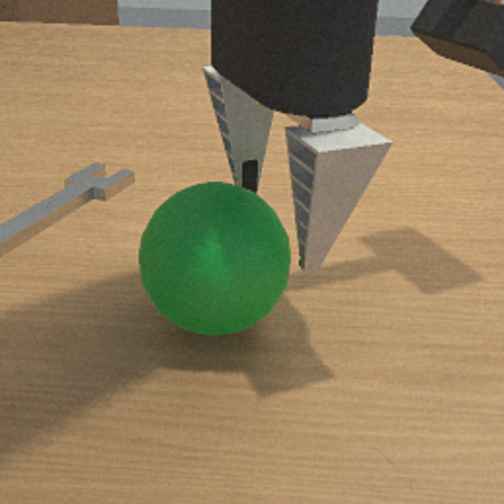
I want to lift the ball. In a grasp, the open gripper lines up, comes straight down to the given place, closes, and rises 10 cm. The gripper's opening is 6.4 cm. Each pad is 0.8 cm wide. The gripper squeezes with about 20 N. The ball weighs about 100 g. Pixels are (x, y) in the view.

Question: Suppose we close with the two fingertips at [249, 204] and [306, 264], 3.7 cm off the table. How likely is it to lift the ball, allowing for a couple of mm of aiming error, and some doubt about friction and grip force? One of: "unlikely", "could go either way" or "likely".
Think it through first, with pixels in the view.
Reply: Way in: clear.
The fingers overlap it by 1.3 cm from their tips.
They only catch its edge, so the first finger pushes it aside.
Answer: unlikely
